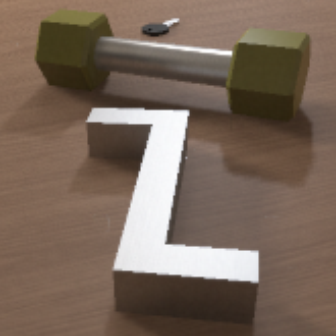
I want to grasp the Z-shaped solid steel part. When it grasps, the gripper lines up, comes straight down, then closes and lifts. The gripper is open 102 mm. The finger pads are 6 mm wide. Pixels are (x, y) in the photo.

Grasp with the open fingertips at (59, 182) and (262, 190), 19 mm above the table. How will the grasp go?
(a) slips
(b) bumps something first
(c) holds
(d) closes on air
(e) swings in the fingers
c
